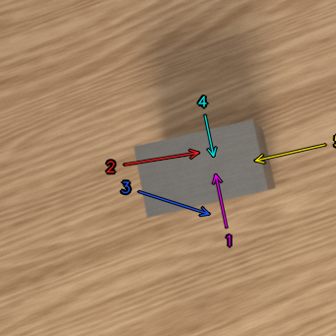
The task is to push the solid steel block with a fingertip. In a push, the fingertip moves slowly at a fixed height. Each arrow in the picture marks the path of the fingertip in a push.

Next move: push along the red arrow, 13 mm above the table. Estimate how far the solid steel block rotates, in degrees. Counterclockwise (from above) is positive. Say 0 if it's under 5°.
-14
